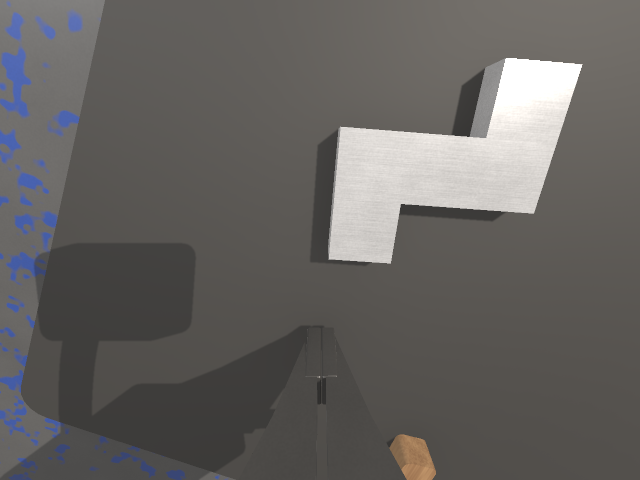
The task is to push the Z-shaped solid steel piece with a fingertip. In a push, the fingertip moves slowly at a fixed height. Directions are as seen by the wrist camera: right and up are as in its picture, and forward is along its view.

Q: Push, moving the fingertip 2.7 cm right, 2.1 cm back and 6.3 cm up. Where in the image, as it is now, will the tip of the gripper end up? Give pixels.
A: [389, 200]

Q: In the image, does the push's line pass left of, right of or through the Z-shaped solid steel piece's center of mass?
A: Left of it

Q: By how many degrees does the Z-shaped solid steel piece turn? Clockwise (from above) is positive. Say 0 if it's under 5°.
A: 9
